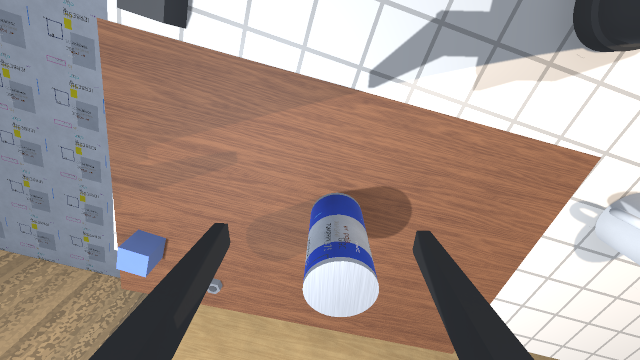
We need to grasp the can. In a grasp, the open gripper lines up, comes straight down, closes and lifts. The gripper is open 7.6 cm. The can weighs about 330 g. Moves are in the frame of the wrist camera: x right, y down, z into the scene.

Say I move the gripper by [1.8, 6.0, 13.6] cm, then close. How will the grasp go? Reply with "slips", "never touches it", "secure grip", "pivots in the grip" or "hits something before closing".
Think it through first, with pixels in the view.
Open fingertips: [299, 266] and [379, 269]
Their height above the table: 9.9 cm
Way in: clear.
The fingers overlap it by 2.3 cm from their tips.
Width at the pads: 6.5 cm
Once gripped, the pads press on it head-on.
Weight: about 330 g
Center of mass: [337, 245], 0.5 cm horizontally from the middle of where it's gripped
The pads can hold that.
Answer: secure grip
